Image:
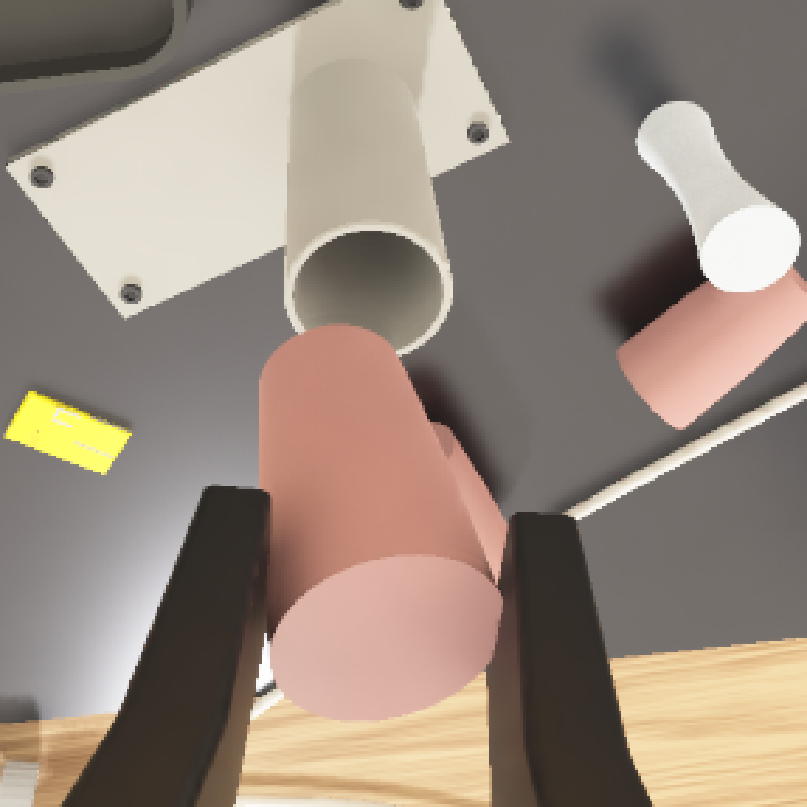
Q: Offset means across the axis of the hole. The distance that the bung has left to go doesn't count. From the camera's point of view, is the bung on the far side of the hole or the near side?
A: The near side
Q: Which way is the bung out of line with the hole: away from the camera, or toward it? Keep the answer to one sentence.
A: It is out of line toward the camera.
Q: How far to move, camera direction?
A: 3.7 mm away from the camera.
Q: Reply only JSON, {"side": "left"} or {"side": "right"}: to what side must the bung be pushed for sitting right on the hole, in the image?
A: {"side": "right"}
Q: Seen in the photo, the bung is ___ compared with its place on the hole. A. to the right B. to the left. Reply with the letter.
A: B
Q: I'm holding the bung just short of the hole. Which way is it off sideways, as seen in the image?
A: Left.
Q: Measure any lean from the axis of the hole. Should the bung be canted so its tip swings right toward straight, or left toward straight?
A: Right
